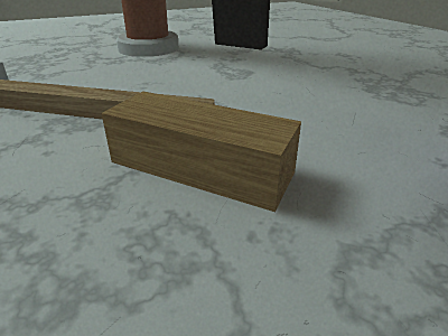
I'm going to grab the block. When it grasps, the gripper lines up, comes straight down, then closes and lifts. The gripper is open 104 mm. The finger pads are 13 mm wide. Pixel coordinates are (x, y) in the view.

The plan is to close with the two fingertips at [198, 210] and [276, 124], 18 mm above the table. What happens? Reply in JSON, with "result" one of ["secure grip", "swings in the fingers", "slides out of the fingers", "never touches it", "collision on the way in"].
{"result": "secure grip"}
